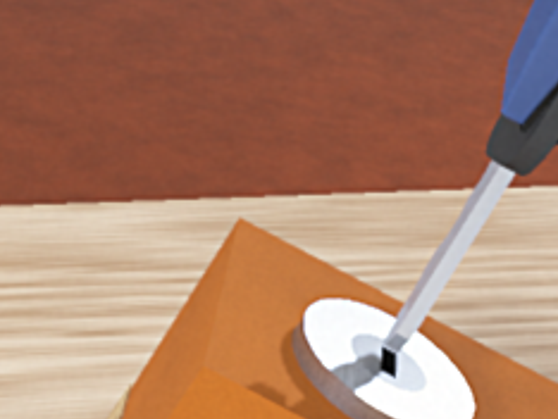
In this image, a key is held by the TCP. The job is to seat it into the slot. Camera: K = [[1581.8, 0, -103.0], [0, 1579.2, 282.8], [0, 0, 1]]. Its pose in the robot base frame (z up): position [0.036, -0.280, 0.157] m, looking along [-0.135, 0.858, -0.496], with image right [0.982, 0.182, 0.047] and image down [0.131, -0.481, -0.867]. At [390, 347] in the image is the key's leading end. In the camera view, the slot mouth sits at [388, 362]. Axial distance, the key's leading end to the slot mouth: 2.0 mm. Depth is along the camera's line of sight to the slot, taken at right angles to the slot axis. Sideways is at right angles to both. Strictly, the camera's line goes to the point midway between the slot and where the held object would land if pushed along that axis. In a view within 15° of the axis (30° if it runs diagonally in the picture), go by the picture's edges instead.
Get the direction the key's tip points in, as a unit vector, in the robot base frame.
[-0.36, -0.27, -0.89]
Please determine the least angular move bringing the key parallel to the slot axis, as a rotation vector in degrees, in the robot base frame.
[16, -2, -6]
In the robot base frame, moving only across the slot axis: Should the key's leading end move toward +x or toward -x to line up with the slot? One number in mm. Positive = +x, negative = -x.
+1
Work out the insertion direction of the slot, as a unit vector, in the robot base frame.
[-0.34, 0.04, -0.94]
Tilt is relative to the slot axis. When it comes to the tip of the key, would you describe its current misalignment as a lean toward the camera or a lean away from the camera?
Toward
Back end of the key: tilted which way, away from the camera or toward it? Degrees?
Away from the camera, 17.0°
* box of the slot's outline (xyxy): [380, 345, 397, 379]
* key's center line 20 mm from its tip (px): [459, 236]
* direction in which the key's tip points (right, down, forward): [-0.44, 0.86, 0.26]
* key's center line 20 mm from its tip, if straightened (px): [462, 249]
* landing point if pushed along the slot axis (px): [383, 356]
